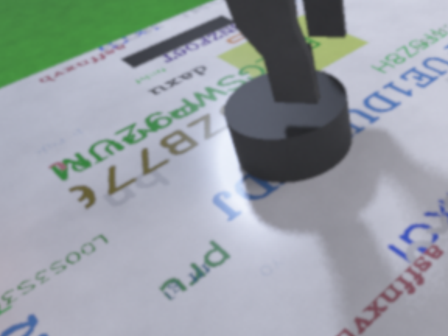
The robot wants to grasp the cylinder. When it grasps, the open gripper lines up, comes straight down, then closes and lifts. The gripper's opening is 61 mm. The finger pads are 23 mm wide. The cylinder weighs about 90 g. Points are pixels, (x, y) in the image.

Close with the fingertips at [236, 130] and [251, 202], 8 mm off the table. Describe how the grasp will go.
A finger hits the cylinder on the way in.
